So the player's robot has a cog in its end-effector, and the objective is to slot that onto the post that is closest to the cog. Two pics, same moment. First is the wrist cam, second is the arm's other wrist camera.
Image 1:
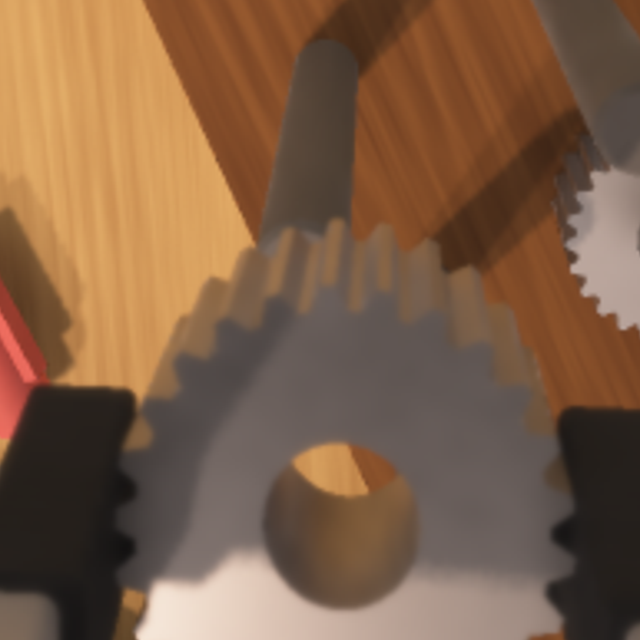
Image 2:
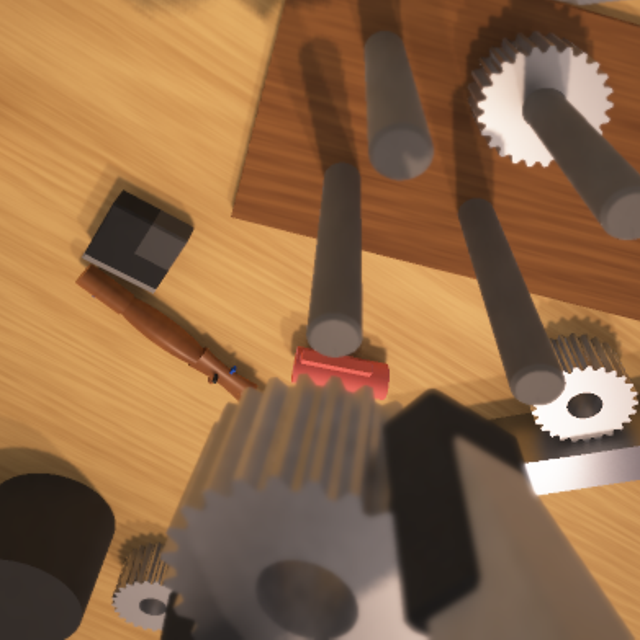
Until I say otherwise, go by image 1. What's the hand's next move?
Tilt the cog's back end 9 degrees away from the camera, pivoting on its leading end. Shift the cog 5.3 mm left and 4.6 mm away from the camera. Then guide it straight on.
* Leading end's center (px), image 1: [348, 424]
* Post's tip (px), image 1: [300, 269]
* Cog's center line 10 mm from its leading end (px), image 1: [342, 511]
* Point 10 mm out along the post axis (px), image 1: [292, 334]
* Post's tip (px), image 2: [334, 339]
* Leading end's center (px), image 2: [328, 480]
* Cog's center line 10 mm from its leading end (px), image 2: [309, 582]
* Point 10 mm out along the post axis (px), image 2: [331, 393]
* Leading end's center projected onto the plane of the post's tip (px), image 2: [336, 306]
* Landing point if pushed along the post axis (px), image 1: [356, 232]

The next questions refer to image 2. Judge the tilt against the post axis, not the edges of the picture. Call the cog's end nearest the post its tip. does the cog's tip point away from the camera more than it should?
yes

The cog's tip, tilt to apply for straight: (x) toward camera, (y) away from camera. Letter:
x
